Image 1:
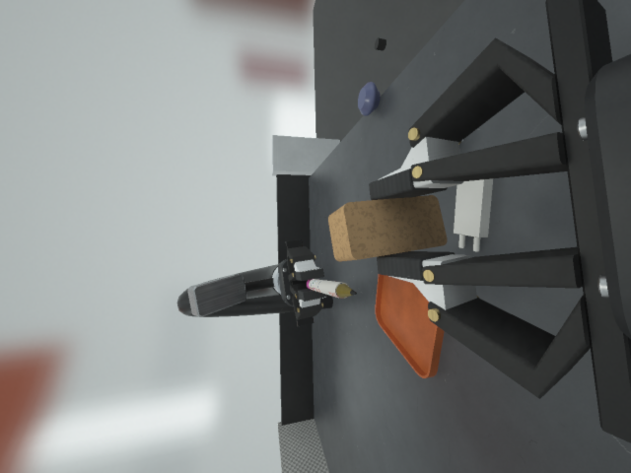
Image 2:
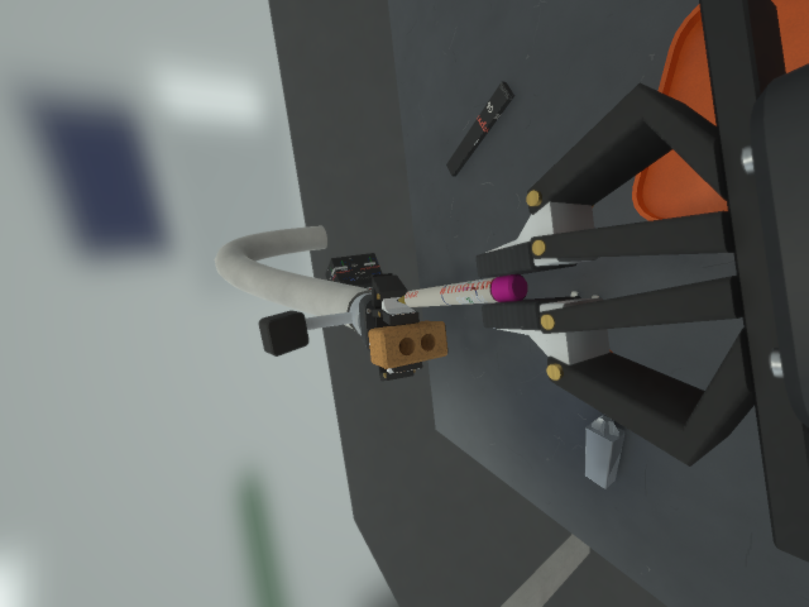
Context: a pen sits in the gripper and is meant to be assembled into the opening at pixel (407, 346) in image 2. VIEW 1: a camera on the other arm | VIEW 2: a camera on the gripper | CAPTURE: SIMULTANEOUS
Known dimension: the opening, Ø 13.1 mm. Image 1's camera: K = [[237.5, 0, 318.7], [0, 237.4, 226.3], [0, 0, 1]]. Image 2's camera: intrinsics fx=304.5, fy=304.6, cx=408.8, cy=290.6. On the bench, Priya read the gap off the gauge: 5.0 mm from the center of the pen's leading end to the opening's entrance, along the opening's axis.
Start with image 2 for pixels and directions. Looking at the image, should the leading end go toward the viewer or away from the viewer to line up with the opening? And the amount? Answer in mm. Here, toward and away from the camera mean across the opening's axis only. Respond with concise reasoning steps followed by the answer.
Image 2: leading end at (397, 300), opening at (407, 346)
Image 1: leading end at (356, 293), opening at (359, 234)
Let g be the gap along the axis, d the offset away from image 2's camera, and s the offset downward in image 2
s ≈ -31.9 mm
In image 2 it looks -12.8 mm out along the axis: 0.47 g + 0.87 d + 0.13 s = -12.8
In image 1 it looks 13.3 mm out along the axis: 0.45 g - 0.89 d = 13.3
Solving: g = 4.8 mm, d = -12.5 mm
Answer: away, 12.5 mm

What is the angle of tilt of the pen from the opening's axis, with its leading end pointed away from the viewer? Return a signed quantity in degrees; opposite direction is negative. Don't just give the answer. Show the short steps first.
If it were straight, the pen would be seen about 26° from end-on
It's seen about 26° from end-on
Its tail end leans 26 - 26 = 0°
Answer: 0
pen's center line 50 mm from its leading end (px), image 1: (329, 287)
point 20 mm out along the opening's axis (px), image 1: (346, 238)
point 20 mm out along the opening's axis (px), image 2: (421, 349)
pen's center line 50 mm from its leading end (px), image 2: (436, 296)
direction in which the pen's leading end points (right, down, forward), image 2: [-0.47, 0.07, 0.88]
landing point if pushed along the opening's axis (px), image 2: (394, 300)
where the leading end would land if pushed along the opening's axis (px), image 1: (359, 294)

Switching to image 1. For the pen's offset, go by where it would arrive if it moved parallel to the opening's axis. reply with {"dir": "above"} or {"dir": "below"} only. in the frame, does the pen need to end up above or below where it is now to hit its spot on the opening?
{"dir": "above"}

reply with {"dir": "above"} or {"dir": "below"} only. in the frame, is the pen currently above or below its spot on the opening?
{"dir": "below"}
